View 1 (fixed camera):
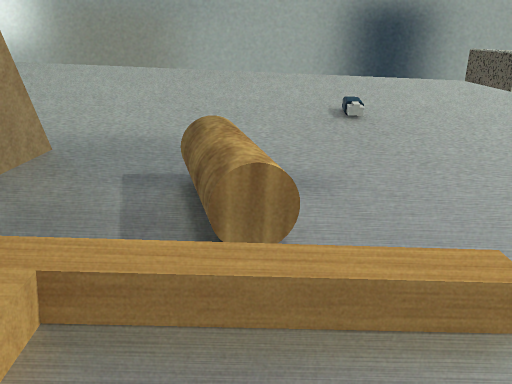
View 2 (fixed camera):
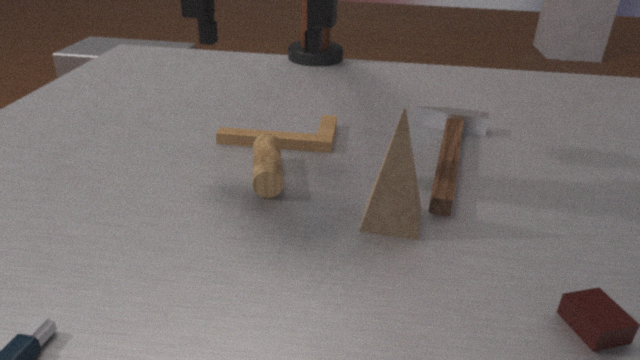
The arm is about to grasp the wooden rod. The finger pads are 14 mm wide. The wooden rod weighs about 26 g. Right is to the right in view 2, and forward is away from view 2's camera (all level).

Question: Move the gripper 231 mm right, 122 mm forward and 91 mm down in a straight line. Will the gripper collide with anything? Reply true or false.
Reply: false
